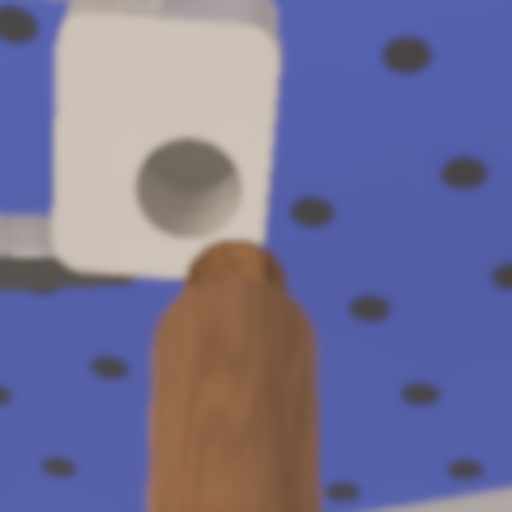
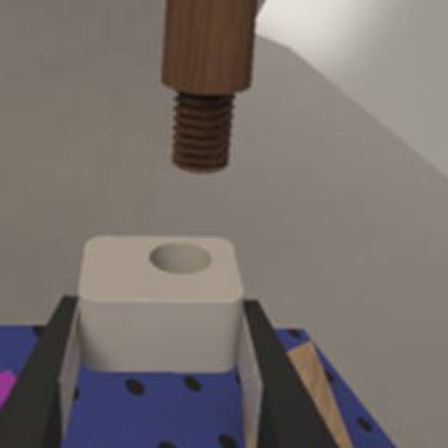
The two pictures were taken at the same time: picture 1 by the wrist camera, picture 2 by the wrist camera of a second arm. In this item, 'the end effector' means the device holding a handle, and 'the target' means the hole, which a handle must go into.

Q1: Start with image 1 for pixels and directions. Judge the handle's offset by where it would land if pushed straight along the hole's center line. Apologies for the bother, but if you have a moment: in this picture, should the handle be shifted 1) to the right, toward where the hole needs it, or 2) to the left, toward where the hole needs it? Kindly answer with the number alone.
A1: 2
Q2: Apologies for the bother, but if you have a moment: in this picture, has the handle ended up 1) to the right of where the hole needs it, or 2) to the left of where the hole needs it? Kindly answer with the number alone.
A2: 1
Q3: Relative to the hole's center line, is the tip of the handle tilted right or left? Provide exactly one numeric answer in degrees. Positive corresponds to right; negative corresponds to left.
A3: 0
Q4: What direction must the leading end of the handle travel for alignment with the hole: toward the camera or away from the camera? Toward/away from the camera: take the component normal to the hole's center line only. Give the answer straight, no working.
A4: Toward
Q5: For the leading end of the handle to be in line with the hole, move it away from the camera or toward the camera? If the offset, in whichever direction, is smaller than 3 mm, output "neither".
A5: Toward
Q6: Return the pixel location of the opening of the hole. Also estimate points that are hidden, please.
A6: (188, 189)
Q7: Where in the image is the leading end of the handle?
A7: (235, 283)
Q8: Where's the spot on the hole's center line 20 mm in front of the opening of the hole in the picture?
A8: (184, 238)
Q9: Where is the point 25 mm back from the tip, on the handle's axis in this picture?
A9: (234, 361)
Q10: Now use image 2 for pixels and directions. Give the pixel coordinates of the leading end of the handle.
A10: (199, 163)
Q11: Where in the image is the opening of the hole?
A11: (180, 257)
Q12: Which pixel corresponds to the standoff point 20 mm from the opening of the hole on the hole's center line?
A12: (183, 192)
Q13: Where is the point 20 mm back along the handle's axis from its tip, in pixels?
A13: (205, 89)
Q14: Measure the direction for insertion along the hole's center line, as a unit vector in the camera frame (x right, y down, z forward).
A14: [-0.02, 0.86, 0.51]
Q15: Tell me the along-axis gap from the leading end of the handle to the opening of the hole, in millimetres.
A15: 25
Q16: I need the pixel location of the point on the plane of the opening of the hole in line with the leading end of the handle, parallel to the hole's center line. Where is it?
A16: (194, 244)
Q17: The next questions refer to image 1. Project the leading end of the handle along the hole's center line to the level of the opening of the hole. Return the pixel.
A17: (236, 219)
